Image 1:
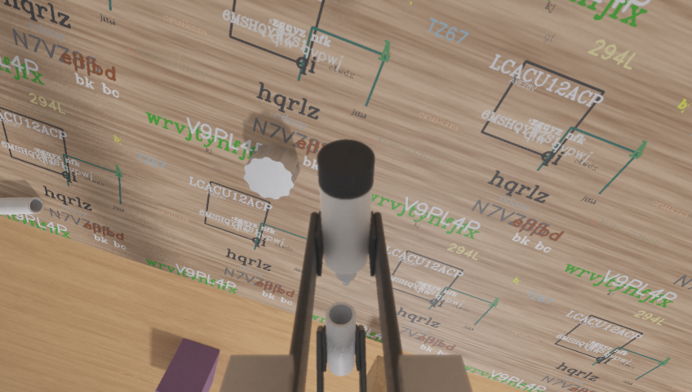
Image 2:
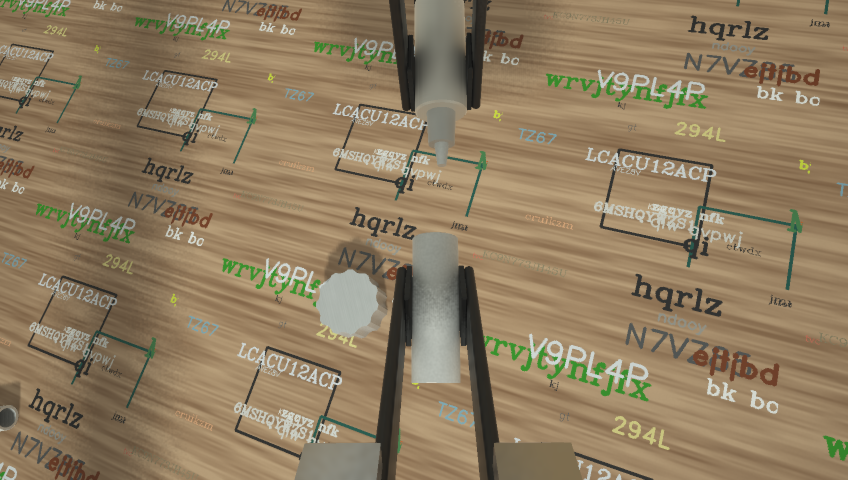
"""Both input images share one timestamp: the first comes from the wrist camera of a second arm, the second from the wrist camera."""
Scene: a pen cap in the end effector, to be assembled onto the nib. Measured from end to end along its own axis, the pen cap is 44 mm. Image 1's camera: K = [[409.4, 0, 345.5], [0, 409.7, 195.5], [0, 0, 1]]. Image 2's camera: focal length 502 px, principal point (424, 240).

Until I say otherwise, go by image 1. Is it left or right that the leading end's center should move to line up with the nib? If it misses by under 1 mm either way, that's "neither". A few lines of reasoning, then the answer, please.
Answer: Leading end at (340, 314), nib at (346, 283)
Gap along the axis ≈ 24.3 mm
Pushed straight on, it lands at (340, 284)
Its miss has a component of 5.8 px left
Scale that way ≈ 2.38 px/mm
Offset = 5.8 / 2.38 = 2.4 mm
=> right
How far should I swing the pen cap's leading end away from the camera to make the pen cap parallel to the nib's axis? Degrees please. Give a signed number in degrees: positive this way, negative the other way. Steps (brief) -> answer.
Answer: Leading end at (340, 314)
30 mm back along its center line: (340, 349)
If it were straight, that would be at (341, 344)
The difference has a component of 5.0 px towards the camera
At about 1.89 px/mm, that's 5.0 / 1.89 = 2.6 mm
Its rear end leans asin(2.6 / 30) = 5° that way, so its leading end points away from the camera
=> -5
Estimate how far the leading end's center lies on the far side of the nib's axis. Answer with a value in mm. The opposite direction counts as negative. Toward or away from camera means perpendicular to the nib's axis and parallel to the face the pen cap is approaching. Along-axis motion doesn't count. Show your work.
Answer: Image 1: leading end at (340, 314), nib at (346, 283)
Image 2: leading end at (435, 238), nib at (441, 165)
Let g be the gap along the axis, d the offset away from image 1's camera, and s the offset to the right in image 1
s ≈ -2.4 mm
In image 1 it looks 14.1 mm out along the axis: 0.55 g - 0.83 d - 0.01 s = 14.1
In image 2 it looks 22.6 mm out along the axis: 0.94 g + 0.34 d = 22.6
Solving: g = 24.3 mm, d = -0.8 mm
=> -0.8
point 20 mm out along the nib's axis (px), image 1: (346, 307)
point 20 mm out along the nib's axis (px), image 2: (442, 225)
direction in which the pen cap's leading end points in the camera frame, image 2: [0.00, -0.96, 0.28]
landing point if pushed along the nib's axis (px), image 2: (434, 164)
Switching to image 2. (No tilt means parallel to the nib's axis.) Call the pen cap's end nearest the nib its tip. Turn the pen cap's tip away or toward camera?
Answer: toward
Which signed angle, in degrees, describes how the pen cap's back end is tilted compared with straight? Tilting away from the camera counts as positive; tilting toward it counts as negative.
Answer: -5°
